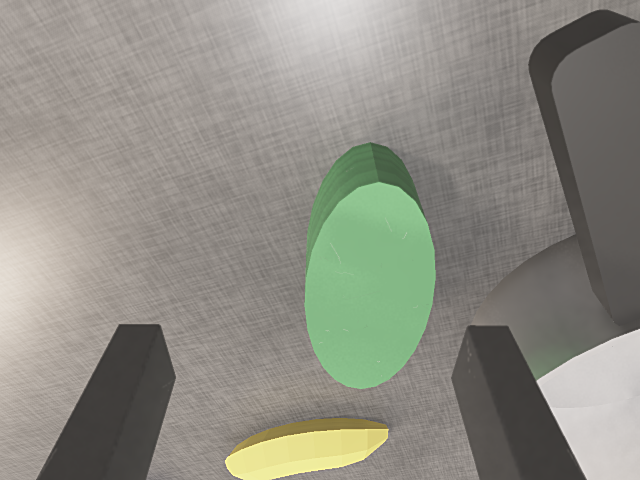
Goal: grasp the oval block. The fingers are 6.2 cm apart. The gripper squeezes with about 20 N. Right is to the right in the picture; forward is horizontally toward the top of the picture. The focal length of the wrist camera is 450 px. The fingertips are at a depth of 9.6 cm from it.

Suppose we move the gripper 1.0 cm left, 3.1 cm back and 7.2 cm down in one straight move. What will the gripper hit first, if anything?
The oval block

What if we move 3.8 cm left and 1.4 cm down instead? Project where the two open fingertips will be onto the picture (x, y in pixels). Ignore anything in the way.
[24, 306] and [285, 307]

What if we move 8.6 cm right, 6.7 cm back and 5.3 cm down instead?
[454, 353] and [608, 353]

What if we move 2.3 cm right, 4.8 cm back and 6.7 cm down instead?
[295, 294] and [451, 295]

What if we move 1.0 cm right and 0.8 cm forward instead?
[211, 325] and [516, 326]

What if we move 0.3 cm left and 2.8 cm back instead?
[180, 424] and [427, 424]

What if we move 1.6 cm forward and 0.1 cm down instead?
[154, 297] and [471, 298]

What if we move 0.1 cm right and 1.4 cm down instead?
[188, 308] and [447, 309]

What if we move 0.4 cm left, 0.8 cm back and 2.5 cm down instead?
[182, 296] and [413, 297]
